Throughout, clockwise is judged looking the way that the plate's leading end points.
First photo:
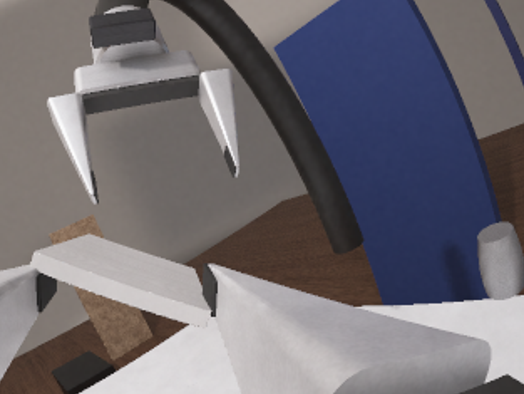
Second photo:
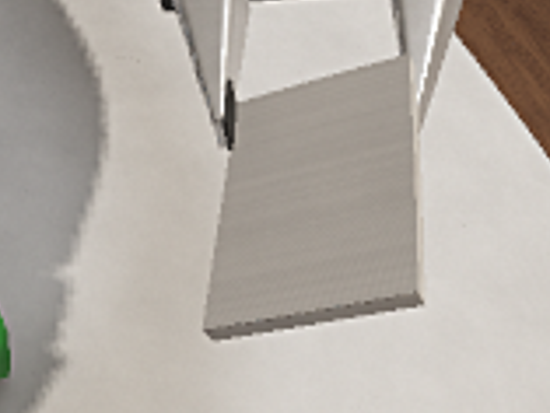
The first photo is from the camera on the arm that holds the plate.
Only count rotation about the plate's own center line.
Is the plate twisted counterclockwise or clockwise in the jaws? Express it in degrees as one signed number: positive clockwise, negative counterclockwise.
17

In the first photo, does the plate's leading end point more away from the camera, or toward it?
Away

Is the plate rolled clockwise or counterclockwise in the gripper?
Clockwise
